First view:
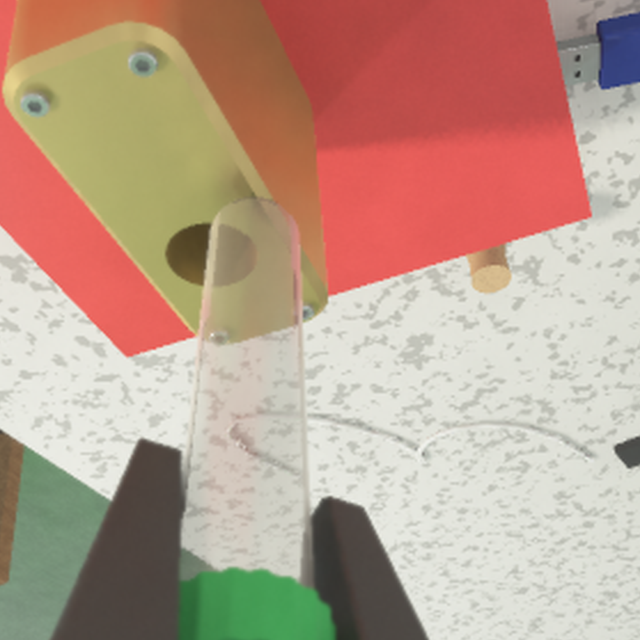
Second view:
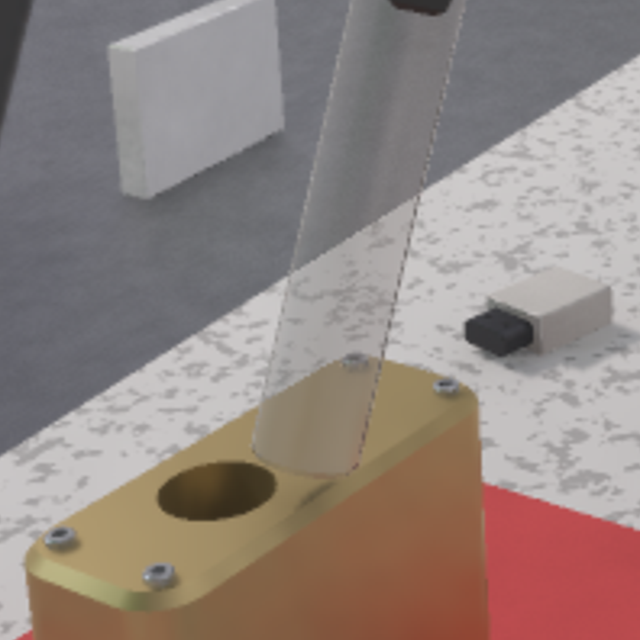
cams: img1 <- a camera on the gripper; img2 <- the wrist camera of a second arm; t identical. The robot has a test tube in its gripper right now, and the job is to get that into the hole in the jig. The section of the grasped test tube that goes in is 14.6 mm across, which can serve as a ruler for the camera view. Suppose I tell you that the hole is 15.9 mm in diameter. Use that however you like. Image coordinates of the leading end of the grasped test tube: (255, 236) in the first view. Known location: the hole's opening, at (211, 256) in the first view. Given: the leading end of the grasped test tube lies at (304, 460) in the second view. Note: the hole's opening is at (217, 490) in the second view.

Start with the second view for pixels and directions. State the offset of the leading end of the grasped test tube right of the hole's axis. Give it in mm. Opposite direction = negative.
+11.6
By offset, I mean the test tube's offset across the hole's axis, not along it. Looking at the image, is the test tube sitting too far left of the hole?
No
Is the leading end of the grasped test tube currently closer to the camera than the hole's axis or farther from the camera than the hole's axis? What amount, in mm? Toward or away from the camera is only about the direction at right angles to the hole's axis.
3.5 mm closer
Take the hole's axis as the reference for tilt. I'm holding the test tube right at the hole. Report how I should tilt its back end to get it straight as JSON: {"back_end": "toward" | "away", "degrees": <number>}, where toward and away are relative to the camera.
{"back_end": "toward", "degrees": 8.9}
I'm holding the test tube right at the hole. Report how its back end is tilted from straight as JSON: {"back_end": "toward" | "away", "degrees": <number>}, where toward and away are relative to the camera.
{"back_end": "away", "degrees": 8.9}
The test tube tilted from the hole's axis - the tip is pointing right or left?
left
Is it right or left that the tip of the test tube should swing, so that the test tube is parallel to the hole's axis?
right
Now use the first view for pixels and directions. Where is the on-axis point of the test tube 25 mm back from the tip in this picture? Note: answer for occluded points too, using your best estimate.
(252, 315)
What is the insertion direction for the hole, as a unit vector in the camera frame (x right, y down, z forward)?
[-0.09, -0.85, 0.52]
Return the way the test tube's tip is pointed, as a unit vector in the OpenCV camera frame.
[-0.08, -0.63, 0.77]
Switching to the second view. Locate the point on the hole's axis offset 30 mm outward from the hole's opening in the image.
(199, 286)
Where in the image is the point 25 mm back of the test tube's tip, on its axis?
(344, 281)
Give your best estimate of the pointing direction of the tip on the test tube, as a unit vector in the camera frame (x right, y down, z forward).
[-0.23, 0.97, 0.06]
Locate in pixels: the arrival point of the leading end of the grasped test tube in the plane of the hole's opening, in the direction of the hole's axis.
(306, 492)
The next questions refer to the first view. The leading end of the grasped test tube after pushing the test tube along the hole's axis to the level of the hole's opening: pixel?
(254, 215)
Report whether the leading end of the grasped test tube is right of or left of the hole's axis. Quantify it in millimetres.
7.3 mm right
